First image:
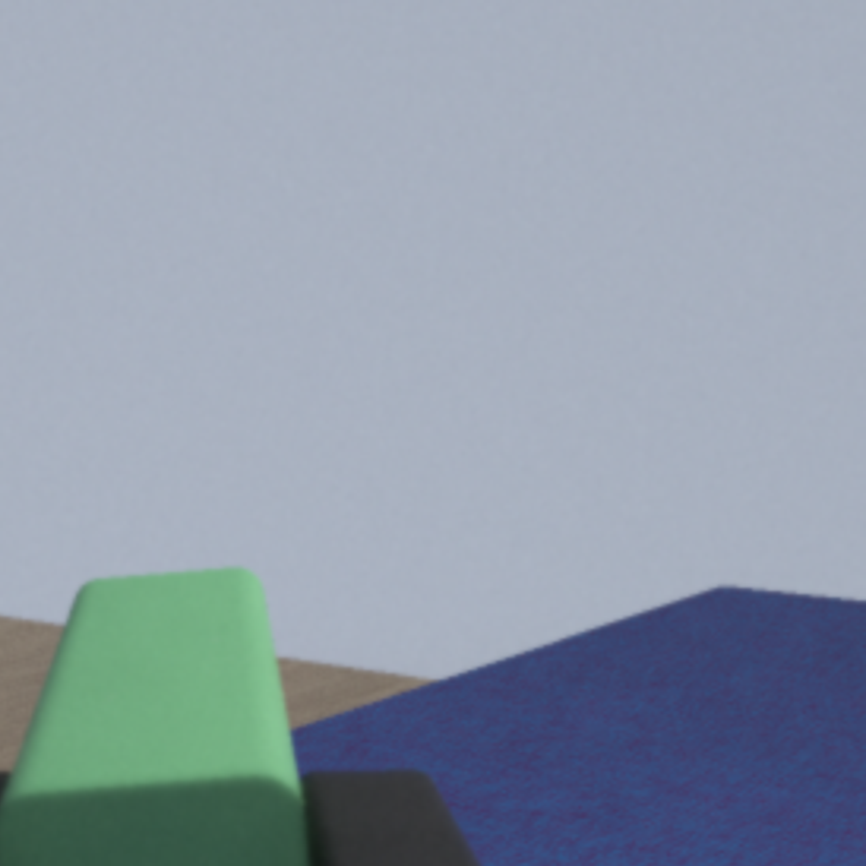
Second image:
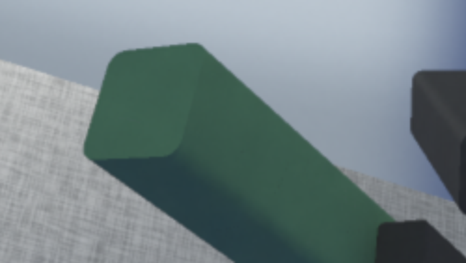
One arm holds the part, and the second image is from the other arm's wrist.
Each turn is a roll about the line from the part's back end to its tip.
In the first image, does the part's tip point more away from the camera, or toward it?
Away
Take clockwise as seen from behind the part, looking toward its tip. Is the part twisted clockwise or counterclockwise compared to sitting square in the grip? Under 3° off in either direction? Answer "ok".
Counterclockwise
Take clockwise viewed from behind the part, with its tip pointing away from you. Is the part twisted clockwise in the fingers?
No
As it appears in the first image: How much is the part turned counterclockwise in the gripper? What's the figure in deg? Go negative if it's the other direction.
+5
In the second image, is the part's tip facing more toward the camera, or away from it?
Toward
